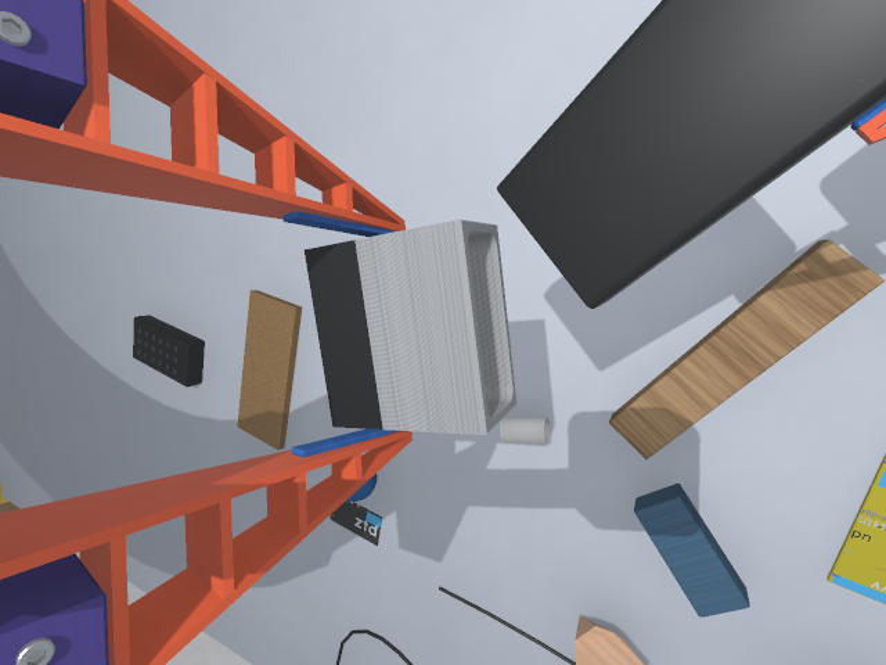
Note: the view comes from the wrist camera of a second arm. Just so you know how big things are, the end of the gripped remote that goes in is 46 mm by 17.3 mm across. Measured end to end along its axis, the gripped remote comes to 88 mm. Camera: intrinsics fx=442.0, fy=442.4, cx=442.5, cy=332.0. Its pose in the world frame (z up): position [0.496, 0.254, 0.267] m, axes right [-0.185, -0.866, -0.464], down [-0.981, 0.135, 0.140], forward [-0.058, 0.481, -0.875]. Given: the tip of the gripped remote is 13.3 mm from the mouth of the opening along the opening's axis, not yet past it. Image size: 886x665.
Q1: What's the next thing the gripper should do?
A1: Tilt the gripped remote's tail end 32 degrees toward the bottom of the picture and 13 degrees away from the viewer, pivoting on its tip. Shift the gripped remote 20.2 mm toward the bottom of the picture and 21.0 mm toward the viewer. Then slide it straight in.
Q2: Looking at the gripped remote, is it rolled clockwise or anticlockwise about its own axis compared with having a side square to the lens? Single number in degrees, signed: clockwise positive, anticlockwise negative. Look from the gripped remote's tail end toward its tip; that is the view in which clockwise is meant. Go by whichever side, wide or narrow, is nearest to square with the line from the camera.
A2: 13
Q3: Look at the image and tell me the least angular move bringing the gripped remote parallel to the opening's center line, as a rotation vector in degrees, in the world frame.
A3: [11, -1, -32]
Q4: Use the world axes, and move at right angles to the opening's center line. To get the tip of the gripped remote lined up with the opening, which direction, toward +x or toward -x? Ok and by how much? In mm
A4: -x, 20.1 mm
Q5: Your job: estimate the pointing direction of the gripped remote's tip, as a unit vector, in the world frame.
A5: [-0.46, 0.87, -0.18]
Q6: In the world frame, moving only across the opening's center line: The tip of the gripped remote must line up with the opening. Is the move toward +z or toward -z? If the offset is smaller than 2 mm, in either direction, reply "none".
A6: +z
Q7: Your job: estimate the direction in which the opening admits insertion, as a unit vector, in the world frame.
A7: [0.08, 1.00, 0.01]
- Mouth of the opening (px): x=492, y=322
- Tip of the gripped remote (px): x=551, y=244
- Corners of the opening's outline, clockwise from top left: x=466, y=229, x=495, y=232, x=514, y=398, x=489, y=422
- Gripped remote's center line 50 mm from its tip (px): x=709, y=101
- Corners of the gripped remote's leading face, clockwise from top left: x=494, y=188, x=520, y=189, x=607, y=300, x=589, y=309
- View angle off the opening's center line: 69 degrees
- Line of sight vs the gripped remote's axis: 71 degrees
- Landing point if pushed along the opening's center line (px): x=509, y=251
